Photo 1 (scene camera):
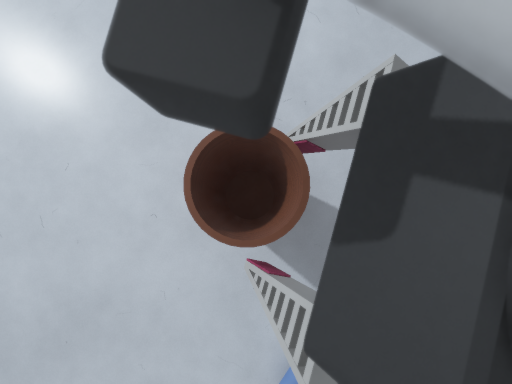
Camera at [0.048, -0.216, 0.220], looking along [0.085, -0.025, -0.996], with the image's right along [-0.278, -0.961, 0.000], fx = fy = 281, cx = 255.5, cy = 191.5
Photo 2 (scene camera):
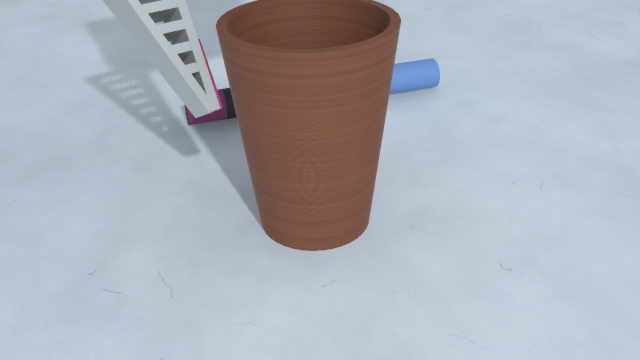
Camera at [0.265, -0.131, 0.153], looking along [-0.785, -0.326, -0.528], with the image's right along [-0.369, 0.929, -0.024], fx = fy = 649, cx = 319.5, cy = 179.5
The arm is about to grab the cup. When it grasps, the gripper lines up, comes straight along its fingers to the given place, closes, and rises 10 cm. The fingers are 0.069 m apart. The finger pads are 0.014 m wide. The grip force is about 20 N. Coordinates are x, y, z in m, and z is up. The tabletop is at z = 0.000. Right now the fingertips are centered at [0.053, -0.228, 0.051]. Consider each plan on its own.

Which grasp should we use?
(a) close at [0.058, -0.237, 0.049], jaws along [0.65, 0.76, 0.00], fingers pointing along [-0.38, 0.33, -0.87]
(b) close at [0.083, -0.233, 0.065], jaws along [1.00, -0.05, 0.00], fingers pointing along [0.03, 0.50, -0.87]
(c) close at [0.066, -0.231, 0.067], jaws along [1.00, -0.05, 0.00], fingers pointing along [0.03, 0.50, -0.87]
(c)

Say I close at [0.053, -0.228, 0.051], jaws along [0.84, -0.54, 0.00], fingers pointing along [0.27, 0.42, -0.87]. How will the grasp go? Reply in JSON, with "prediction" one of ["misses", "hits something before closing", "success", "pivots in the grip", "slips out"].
{"prediction": "success"}

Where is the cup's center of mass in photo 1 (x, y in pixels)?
[248, 191]

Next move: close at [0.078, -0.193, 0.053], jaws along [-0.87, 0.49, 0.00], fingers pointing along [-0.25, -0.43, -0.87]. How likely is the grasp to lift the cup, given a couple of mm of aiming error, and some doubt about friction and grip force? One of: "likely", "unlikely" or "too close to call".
unlikely

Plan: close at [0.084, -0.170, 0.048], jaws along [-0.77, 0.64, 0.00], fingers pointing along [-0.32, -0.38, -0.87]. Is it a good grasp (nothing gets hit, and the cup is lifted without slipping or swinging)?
No

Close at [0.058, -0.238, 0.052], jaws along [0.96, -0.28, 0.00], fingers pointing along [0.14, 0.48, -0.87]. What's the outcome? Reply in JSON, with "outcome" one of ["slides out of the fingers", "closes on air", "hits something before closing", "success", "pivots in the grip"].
{"outcome": "slides out of the fingers"}

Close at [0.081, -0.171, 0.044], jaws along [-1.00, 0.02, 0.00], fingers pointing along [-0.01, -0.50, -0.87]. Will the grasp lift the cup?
No

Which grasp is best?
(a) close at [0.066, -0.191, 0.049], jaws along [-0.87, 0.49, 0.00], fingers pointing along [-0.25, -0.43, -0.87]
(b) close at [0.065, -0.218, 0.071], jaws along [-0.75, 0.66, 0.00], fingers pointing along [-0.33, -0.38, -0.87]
(b)
